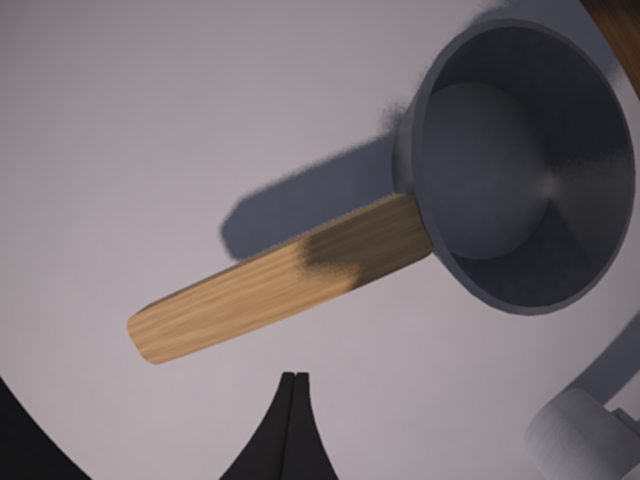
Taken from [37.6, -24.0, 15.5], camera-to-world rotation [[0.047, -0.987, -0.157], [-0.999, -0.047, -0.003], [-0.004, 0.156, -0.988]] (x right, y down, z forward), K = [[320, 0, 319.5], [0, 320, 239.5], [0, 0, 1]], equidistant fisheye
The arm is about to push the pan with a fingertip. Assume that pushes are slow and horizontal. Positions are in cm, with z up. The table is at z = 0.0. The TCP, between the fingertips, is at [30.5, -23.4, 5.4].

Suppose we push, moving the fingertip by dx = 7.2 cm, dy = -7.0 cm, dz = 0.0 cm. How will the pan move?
It slides along with almost no turn.

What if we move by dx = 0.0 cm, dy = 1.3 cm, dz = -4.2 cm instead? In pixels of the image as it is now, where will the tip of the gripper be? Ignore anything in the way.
[276, 335]

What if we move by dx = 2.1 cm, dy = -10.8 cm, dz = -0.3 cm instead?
[550, 326]

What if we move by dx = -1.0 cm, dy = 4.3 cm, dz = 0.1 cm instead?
[190, 393]
